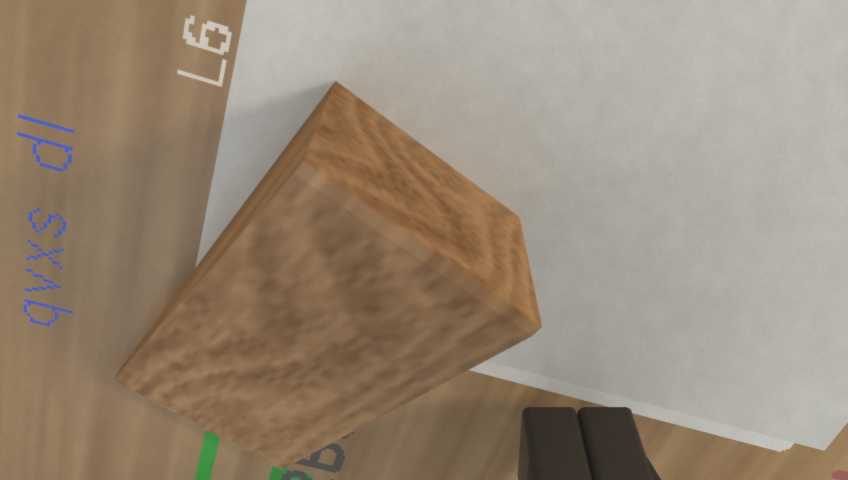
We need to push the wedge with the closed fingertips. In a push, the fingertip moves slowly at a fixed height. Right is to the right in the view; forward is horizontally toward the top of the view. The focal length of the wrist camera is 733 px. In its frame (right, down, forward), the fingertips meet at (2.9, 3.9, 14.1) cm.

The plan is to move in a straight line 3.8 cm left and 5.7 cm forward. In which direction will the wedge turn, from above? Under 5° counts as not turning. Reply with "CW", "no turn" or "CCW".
CCW
